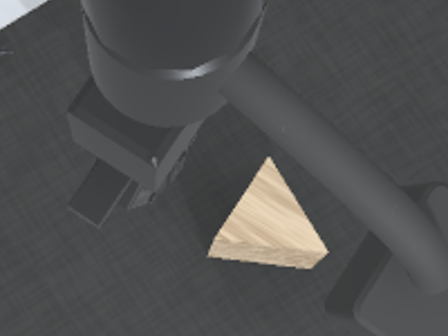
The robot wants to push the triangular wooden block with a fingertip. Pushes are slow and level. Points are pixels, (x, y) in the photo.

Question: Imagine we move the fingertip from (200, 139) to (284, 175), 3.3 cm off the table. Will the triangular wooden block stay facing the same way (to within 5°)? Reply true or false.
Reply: false
